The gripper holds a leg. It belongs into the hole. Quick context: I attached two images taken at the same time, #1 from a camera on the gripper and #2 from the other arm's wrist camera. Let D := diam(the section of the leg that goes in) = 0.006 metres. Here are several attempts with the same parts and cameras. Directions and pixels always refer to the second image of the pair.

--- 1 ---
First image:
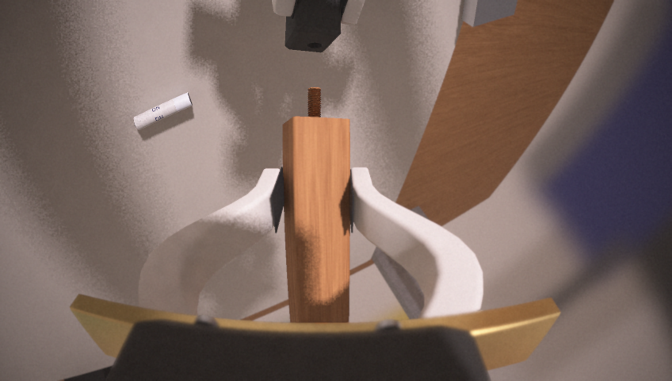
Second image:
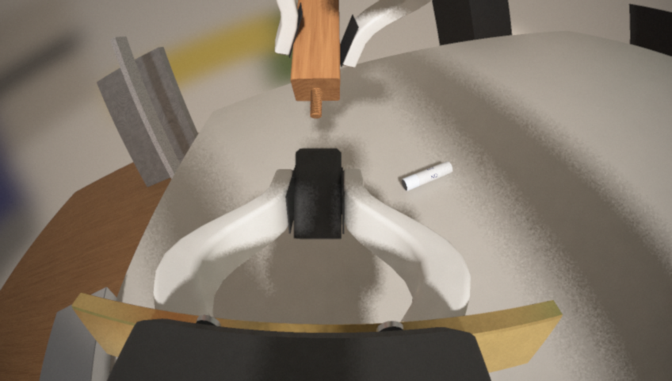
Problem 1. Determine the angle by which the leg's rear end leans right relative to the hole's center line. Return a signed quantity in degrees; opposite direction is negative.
0

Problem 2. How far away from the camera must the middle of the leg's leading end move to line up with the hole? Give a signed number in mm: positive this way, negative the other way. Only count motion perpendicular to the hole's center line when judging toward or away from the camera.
0.0

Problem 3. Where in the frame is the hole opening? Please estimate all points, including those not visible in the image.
x=314, y=156

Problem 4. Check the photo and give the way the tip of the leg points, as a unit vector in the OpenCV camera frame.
[0.00, 0.98, -0.18]

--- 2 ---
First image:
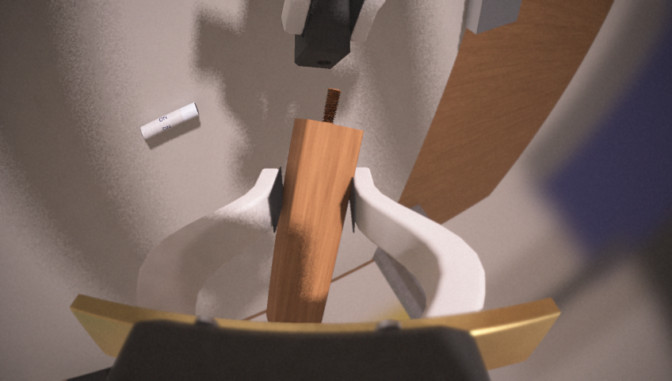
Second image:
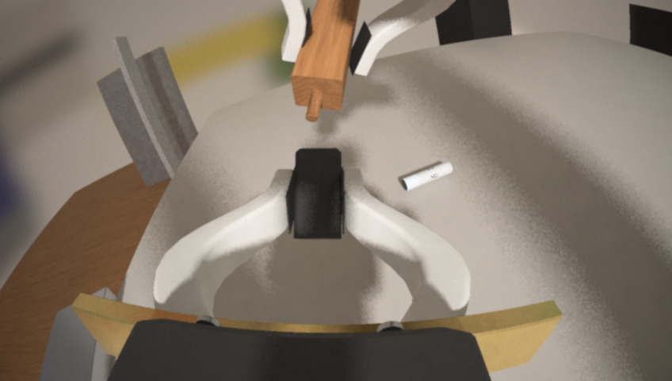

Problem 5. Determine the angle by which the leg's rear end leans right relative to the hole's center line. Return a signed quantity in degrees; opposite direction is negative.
9

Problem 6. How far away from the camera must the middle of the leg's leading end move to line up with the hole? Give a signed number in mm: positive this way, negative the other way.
9.8

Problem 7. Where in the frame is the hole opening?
x=314, y=156

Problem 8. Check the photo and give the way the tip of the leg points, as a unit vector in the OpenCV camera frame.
[-0.15, 0.93, -0.34]

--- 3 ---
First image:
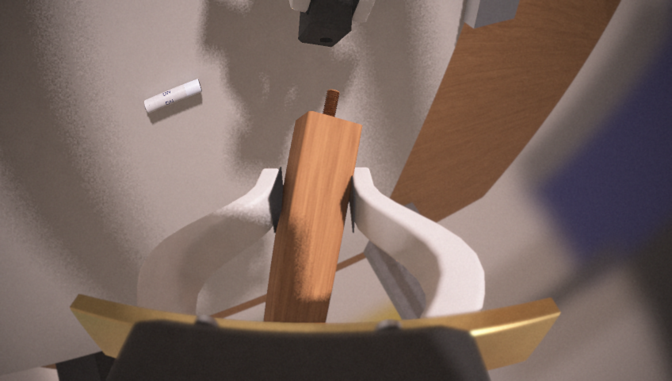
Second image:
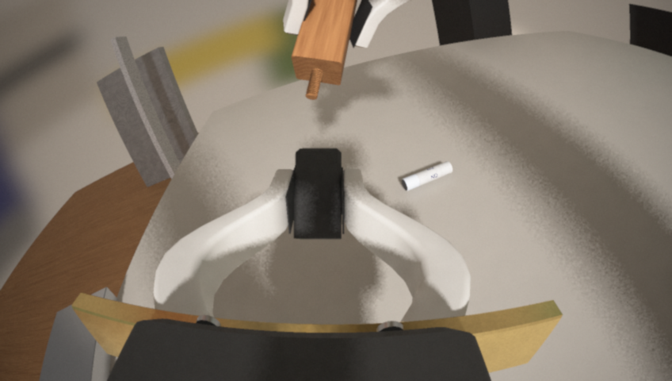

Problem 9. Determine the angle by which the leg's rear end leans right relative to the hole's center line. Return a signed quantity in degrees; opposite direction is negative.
10

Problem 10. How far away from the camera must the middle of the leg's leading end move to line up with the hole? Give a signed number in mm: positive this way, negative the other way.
7.1

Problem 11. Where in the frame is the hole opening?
x=314, y=156

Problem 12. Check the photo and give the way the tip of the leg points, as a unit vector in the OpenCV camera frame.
[-0.18, 0.98, -0.12]
